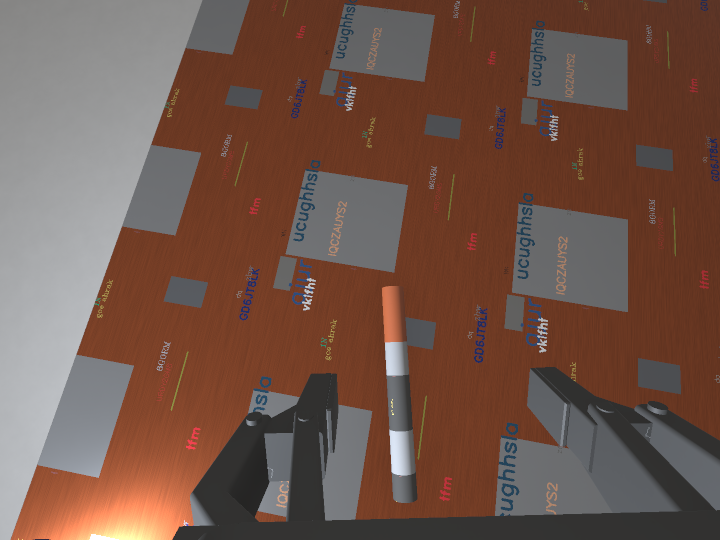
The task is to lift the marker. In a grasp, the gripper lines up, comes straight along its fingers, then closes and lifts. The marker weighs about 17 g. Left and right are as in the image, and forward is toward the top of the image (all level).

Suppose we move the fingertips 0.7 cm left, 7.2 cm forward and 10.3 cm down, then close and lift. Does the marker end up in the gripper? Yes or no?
No

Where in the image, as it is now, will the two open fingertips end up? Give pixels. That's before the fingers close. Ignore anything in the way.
(339, 271) and (440, 268)

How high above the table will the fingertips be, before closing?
1.9 cm

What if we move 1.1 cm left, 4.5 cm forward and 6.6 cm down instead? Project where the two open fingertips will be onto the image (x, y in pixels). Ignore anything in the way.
(328, 299) and (449, 296)

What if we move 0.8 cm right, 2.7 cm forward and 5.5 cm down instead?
(359, 329) and (490, 325)

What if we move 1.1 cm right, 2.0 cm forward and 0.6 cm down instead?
(365, 339) and (541, 334)

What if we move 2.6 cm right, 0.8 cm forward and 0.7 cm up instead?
(407, 370) and (605, 365)

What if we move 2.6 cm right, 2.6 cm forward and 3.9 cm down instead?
(395, 328) and (537, 324)

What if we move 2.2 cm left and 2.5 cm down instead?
(294, 385) and (453, 381)

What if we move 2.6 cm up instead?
(331, 401) and (567, 395)
